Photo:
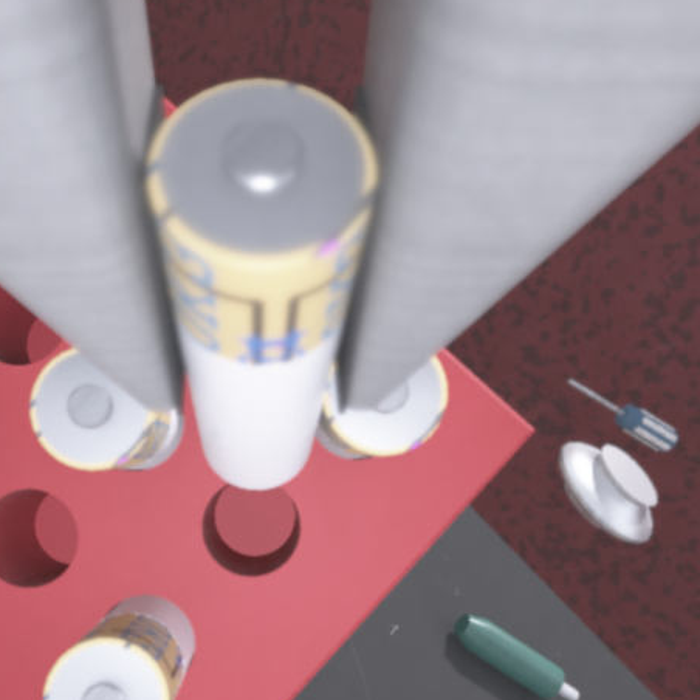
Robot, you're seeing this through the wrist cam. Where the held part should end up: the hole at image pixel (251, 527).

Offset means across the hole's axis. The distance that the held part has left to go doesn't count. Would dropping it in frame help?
Yes

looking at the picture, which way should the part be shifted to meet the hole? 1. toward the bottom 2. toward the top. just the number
1

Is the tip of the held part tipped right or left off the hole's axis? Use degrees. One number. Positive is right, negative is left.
-1.4

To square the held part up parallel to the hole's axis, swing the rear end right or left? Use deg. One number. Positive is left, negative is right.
1.4

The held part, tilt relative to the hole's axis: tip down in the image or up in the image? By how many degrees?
down, 17.3 deg

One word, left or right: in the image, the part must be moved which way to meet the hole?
left

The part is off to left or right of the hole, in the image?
Right

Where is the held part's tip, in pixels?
(257, 437)

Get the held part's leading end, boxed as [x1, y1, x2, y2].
[202, 387, 311, 490]

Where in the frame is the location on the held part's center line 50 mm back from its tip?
(262, 164)

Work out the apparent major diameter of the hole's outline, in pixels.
99 px

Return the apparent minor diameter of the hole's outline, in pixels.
98 px

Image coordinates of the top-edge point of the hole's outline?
(251, 477)

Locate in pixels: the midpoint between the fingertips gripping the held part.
(260, 365)

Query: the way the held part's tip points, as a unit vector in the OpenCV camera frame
[-0.02, 0.31, 0.95]

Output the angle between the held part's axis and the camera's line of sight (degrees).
19.7 deg

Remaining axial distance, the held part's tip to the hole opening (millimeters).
Unclear from nearly end-on: roughly 11 to 22 mm. A side view would settle it.

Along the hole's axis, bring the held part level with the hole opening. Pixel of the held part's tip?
(258, 441)

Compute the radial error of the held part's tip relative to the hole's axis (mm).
12.9 mm
